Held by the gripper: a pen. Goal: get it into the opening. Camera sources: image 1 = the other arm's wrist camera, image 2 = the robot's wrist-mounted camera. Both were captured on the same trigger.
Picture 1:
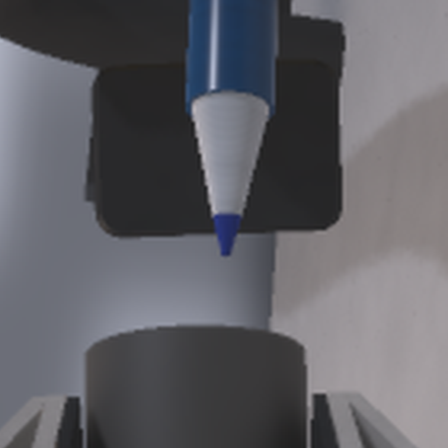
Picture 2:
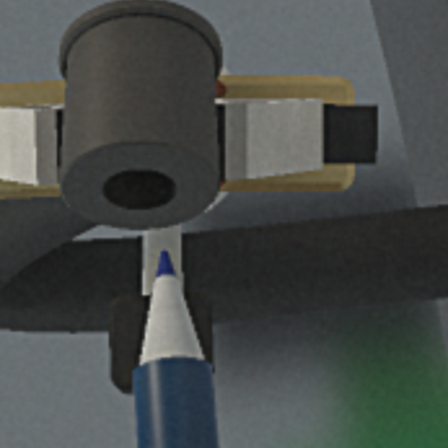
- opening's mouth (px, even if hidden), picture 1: (195, 352)
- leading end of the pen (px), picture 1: (226, 255)
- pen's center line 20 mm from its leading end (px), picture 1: (230, 99)
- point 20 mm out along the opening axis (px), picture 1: (193, 186)
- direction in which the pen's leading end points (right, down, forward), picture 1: [-0.03, 0.96, -0.28]
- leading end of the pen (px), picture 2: (164, 252)
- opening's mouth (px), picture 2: (139, 190)
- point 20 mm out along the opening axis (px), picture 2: (139, 307)
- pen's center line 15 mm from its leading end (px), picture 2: (171, 346)
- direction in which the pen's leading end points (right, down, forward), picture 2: [-0.08, -0.94, 0.32]
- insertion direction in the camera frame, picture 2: [-0.03, -0.94, 0.33]
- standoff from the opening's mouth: 11.9 mm
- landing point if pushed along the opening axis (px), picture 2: (163, 184)
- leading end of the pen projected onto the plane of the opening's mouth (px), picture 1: (228, 355)
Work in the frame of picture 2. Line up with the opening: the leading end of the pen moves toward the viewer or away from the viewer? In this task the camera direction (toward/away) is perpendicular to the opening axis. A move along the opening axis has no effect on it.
away
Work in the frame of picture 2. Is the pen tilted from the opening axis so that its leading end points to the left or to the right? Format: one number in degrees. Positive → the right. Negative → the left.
-3
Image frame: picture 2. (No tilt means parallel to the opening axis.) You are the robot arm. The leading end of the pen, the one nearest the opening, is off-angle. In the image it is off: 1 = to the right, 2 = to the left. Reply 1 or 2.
2
